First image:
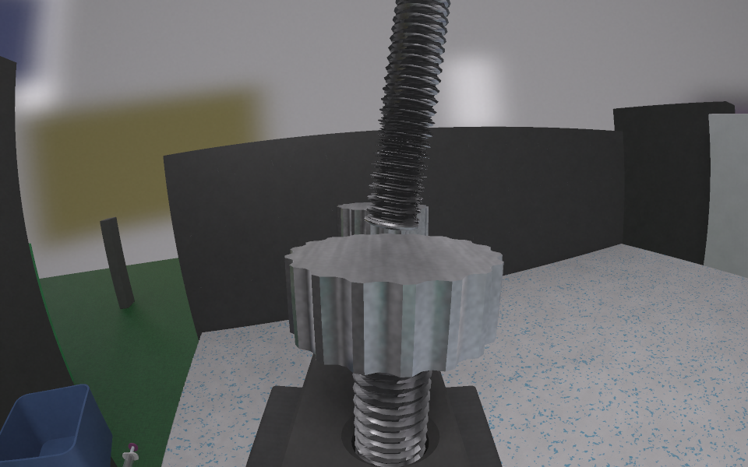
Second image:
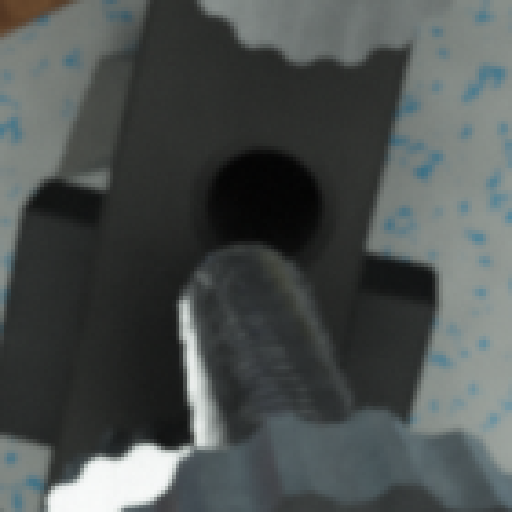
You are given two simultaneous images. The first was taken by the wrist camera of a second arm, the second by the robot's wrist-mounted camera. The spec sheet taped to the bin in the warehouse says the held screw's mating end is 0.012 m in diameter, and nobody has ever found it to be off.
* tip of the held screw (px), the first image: [391, 224]
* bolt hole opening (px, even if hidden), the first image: [385, 345]
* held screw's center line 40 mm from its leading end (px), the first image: [417, 40]
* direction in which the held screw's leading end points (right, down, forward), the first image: [-0.14, 0.97, 0.21]
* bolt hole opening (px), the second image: [263, 208]
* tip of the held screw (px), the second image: [246, 304]
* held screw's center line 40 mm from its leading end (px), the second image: [286, 463]
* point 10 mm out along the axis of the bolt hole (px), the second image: [258, 223]
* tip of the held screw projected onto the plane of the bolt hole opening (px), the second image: [263, 246]
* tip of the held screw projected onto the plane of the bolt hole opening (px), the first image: [389, 353]
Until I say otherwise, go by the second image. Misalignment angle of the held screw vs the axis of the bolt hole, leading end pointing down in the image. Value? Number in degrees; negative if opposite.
-4
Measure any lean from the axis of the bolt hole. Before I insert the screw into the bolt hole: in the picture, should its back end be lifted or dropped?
Lifted
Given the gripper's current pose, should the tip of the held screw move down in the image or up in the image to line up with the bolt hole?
up
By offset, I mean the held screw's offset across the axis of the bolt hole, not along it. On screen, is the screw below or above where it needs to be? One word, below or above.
below
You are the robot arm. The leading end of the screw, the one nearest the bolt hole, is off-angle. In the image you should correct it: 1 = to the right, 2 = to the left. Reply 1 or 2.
1
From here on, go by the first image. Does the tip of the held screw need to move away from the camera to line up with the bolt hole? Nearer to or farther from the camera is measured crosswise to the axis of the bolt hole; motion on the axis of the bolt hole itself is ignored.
yes
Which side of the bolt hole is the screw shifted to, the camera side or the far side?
The camera side, 4 mm.
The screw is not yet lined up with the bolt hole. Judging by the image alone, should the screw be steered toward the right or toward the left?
Toward the left
